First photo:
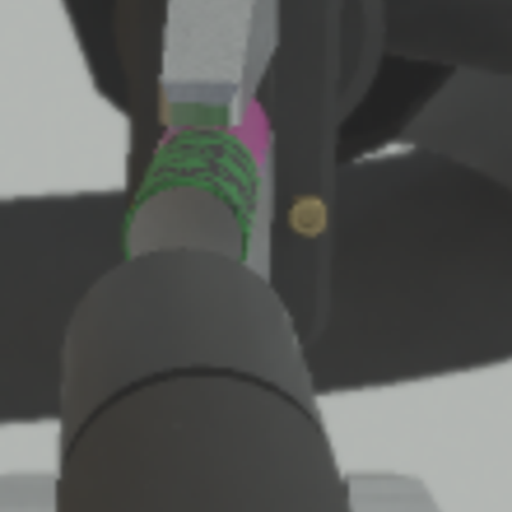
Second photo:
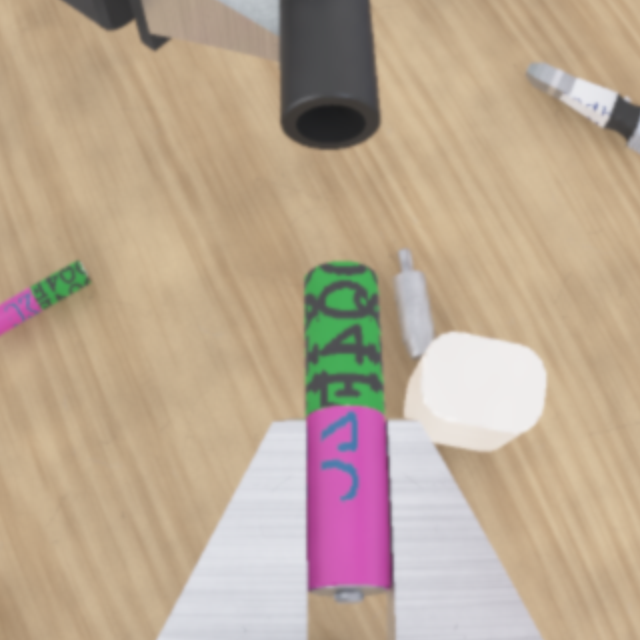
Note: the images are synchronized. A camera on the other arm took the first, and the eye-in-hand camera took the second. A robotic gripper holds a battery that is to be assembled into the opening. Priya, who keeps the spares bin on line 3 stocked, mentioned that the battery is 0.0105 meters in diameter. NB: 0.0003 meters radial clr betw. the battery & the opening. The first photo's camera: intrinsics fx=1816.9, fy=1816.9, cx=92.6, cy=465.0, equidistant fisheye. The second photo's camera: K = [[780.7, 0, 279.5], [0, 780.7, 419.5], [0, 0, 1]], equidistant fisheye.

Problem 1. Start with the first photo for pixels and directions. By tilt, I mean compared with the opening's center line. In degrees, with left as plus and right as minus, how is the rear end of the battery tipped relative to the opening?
-7.3°

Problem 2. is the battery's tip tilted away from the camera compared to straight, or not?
no

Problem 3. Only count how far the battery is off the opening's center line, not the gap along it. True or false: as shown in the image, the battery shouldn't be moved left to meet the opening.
False
